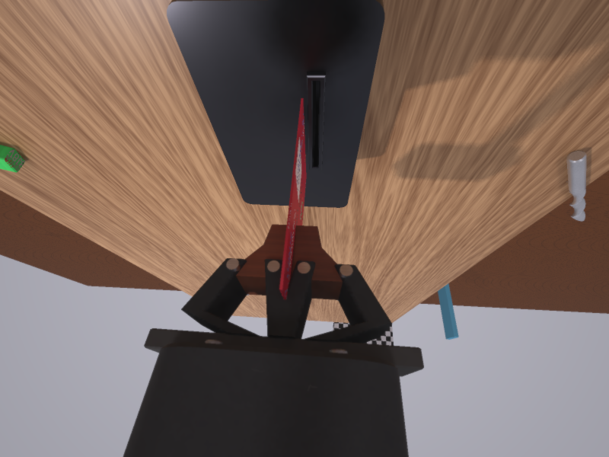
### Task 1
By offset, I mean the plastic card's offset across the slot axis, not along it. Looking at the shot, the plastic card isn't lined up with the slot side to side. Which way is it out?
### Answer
Left

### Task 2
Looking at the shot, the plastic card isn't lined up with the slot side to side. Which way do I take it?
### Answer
Right

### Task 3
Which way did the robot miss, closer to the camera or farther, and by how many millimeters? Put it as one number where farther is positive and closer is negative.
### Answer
+2.5 mm

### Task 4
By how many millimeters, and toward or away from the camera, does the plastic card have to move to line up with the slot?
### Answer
2.5 mm toward the camera.

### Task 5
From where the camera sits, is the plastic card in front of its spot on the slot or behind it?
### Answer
behind
